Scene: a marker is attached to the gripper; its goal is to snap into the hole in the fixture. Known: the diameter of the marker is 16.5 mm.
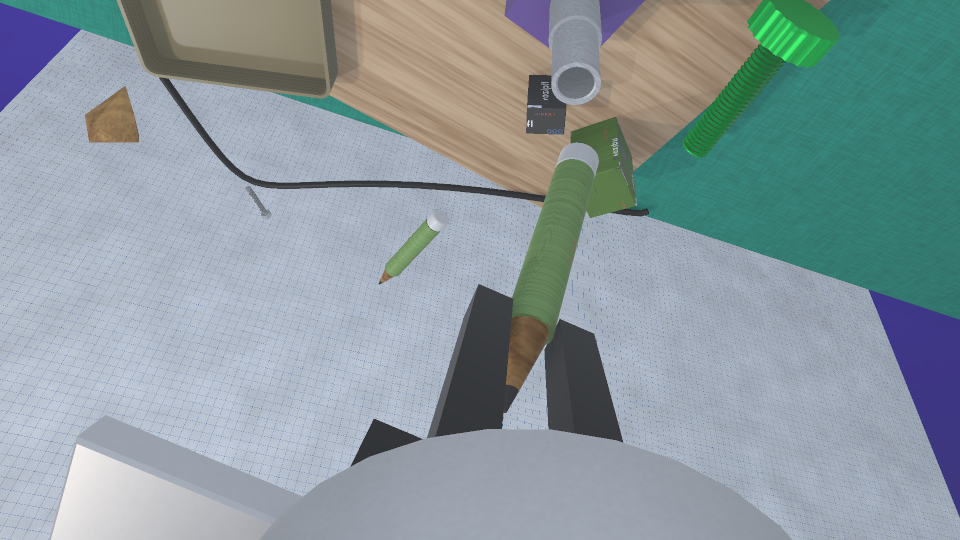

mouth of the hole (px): (575, 84)
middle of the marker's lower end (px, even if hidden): (579, 157)
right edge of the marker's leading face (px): (596, 158)
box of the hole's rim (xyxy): [557, 68, 594, 99]
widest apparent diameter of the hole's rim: 37 px
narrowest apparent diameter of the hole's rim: 31 px
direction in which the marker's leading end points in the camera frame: [0.28, -0.70, 0.66]
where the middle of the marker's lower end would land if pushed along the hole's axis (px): (577, 77)
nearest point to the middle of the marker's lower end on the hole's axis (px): (577, 164)
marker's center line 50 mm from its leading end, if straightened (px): (581, 247)
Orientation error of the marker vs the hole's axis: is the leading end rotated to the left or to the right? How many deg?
right, 11 degrees
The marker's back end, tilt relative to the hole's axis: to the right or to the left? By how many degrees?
left, 11 degrees
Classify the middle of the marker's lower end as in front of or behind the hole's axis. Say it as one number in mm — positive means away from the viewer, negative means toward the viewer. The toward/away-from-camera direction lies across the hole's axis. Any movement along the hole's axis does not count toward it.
-3.8
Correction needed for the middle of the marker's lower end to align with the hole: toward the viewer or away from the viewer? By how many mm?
away, 3.8 mm
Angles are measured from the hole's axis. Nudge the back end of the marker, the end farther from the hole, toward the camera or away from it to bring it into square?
Away from it
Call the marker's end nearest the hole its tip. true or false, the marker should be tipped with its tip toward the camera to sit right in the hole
true
